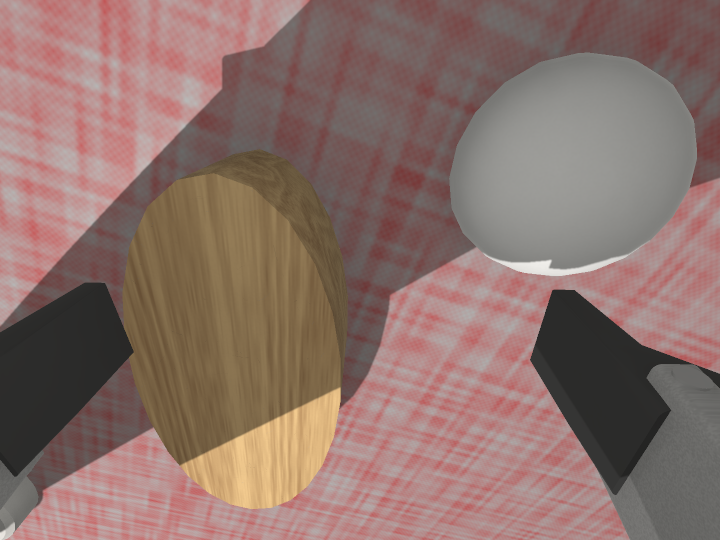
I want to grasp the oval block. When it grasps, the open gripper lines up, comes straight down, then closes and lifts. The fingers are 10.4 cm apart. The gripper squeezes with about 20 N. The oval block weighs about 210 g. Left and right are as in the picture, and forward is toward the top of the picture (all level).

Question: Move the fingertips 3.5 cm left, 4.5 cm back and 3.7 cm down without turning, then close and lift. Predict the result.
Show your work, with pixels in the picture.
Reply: Open fingertips: (134, 352) and (384, 357)
Their height above the table: 1.9 cm
Way in: clear.
The fingers overlap it by 2.0 cm from their tips.
Width at the pads: 7.3 cm
Once gripped, the pads press on it head-on.
Weight: about 210 g
Center of mass: (255, 354), 0.1 cm horizontally from the middle of where it's gripped
The pads can hold that.
Answer: It's held firmly, and lifts cleanly.

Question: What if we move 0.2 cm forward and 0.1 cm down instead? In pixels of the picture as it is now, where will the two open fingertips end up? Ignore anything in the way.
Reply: (120, 310) and (540, 318)

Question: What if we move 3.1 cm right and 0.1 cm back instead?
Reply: (244, 326) and (668, 334)
